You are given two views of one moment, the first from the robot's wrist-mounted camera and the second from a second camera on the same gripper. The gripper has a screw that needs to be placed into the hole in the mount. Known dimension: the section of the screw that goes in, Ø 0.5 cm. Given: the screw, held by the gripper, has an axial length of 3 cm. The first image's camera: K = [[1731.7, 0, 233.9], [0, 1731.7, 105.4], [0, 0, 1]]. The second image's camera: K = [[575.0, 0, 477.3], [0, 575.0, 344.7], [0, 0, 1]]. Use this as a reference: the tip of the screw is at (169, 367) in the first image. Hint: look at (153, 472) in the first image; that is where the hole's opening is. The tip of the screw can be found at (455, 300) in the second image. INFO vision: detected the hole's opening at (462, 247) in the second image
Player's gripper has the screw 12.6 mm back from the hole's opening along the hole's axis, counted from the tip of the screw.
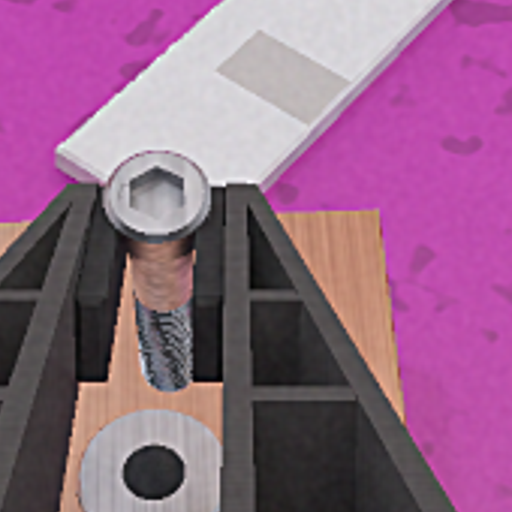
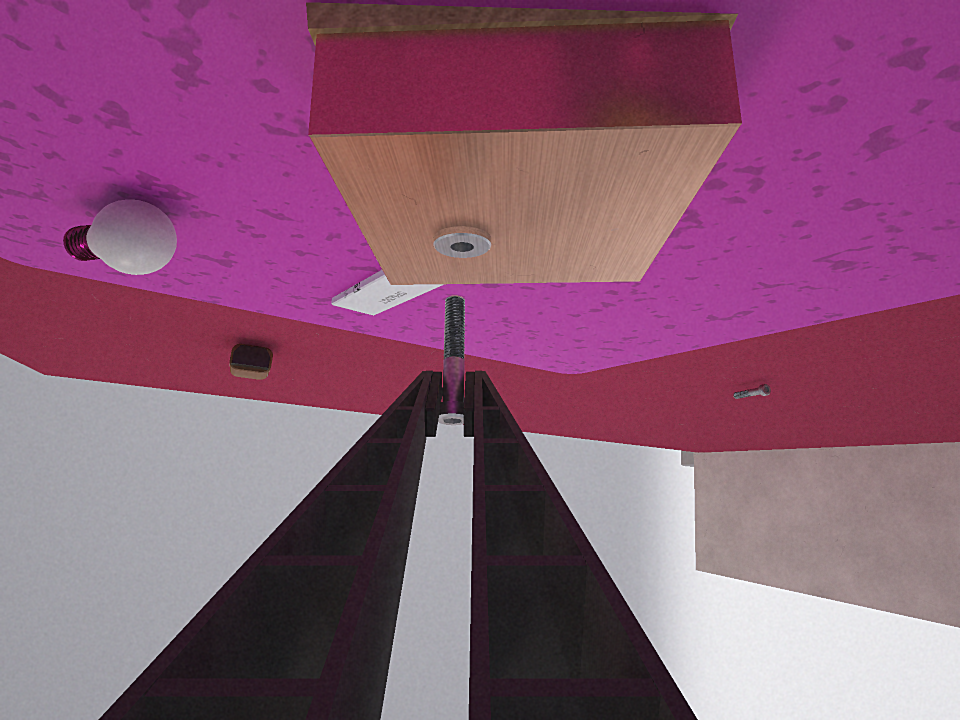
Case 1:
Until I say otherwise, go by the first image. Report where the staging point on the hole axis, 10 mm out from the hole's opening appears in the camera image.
(149, 412)
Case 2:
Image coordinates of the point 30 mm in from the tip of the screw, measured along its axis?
(157, 195)
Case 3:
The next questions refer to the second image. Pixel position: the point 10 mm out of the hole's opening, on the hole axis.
(462, 285)
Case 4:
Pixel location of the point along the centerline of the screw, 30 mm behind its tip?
(452, 419)
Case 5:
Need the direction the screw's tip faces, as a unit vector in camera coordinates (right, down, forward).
[0.00, -0.91, 0.41]
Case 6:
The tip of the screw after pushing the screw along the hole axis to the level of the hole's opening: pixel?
(455, 251)
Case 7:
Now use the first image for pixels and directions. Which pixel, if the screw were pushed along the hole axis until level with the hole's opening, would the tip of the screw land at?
(173, 445)
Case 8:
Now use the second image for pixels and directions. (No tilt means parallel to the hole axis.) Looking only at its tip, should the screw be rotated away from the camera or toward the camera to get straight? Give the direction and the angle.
Toward the camera, 10°
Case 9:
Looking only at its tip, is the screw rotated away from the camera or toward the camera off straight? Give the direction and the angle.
Away from the camera, 10°
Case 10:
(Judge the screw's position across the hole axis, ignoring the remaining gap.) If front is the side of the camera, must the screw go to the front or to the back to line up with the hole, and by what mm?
To the front, 2.9 mm.
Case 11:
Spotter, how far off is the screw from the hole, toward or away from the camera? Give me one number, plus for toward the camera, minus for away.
-2.9 mm
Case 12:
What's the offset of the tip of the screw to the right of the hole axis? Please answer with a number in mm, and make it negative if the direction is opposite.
-1.6
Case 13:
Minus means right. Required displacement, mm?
-1.6 mm
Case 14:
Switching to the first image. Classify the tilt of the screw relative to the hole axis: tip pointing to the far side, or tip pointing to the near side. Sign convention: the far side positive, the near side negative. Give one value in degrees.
+10
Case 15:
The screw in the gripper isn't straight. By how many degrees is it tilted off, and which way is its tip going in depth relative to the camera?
10°, tip away from the camera
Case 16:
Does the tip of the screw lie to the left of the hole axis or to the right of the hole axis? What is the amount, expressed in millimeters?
right, 1.9 mm
